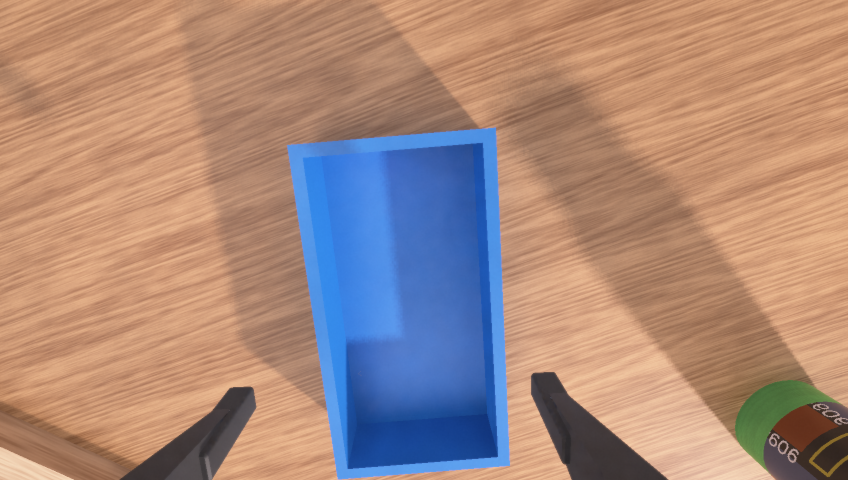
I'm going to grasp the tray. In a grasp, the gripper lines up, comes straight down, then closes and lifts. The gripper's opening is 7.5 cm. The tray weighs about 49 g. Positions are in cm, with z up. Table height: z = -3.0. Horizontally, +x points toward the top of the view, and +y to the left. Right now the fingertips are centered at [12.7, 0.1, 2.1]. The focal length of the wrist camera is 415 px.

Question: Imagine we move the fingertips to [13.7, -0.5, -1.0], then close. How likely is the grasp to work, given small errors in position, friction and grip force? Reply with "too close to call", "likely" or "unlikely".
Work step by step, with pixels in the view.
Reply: Open fingertips: [305, 317] and [524, 307]
Their height above the table: 2.0 cm
Way in: clear.
The fingers overlap it by 0.7 cm from their tips.
Width at the pads: 6.1 cm
Once gripped, the pads press on it head-on.
Weight: about 49 g
Center of mass: [410, 301], 0.4 cm horizontally from the middle of where it's gripped
The pads can hold that.
Answer: likely
